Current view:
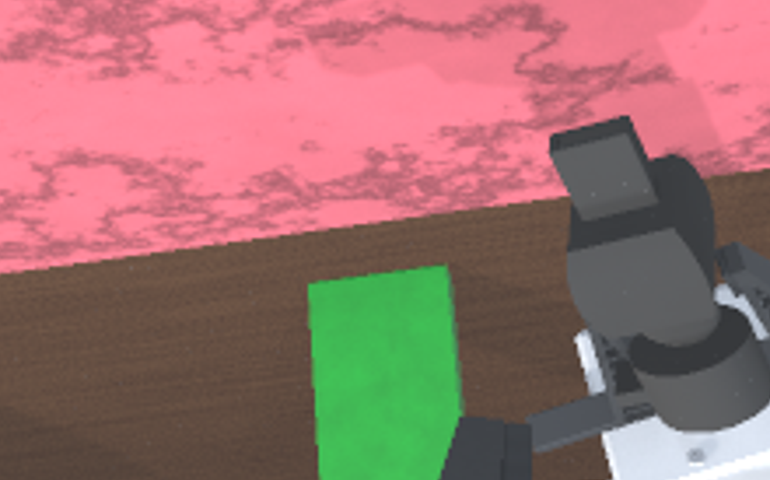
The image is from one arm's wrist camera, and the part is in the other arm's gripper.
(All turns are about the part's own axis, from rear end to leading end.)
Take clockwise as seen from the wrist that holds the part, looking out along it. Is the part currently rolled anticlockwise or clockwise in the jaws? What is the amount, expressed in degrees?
9 degrees anticlockwise
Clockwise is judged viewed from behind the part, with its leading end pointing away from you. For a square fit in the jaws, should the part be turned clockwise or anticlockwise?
clockwise
